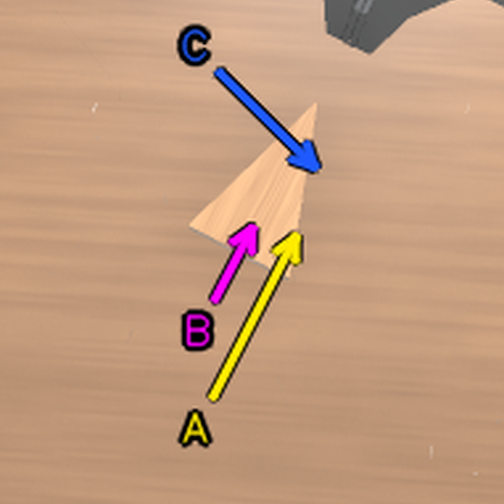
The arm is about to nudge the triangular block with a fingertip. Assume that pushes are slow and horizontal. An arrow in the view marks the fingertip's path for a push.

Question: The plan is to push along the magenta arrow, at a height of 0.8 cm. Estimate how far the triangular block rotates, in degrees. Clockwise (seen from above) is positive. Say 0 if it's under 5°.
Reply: 0
